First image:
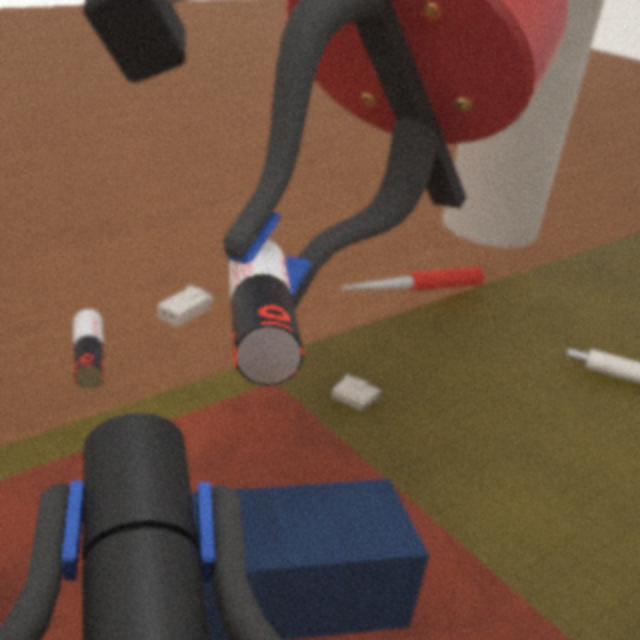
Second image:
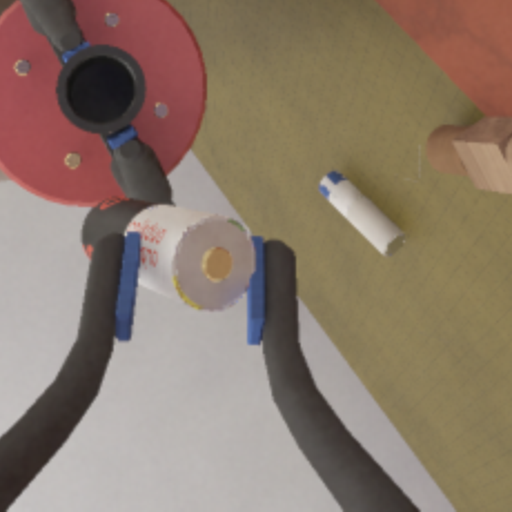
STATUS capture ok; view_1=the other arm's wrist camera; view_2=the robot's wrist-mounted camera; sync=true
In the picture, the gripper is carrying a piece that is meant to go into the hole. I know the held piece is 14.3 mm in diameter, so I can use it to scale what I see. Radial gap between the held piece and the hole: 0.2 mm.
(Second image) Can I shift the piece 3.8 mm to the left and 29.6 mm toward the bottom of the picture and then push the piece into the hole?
No. That move goes the wrong way. Swing the piece's back end 17.2° to the left, pivoting on its tip. Move the piece 3.8 mm to the left and 29.6 mm toward the top of the picture. Then slide it straight in.
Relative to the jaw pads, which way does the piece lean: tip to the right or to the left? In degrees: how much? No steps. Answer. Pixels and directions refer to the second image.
Left, 23.1°
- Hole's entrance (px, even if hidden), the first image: (134, 447)
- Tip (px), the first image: (268, 356)
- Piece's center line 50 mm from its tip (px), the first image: (256, 262)
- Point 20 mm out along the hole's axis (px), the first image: (130, 373)
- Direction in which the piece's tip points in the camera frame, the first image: [-0.02, 0.35, -0.94]
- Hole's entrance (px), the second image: (101, 88)
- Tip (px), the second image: (115, 232)
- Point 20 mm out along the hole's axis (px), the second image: (100, 83)
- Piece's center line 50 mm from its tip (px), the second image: (215, 263)
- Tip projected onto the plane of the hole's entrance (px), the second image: (114, 226)
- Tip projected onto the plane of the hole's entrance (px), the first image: (280, 400)
